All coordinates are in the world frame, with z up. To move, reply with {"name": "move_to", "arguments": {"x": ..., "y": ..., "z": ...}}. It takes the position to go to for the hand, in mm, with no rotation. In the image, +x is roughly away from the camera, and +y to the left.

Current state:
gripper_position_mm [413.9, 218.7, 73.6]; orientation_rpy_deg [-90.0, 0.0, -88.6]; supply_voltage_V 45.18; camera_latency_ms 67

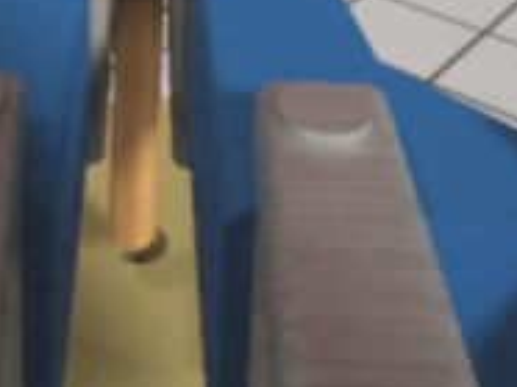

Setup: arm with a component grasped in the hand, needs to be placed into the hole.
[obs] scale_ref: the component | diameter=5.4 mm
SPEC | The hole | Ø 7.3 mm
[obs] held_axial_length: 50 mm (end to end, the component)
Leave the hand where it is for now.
{"name": "move_to", "arguments": {"x": 413.9, "y": 218.7, "z": 73.6}}

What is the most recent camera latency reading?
67 ms
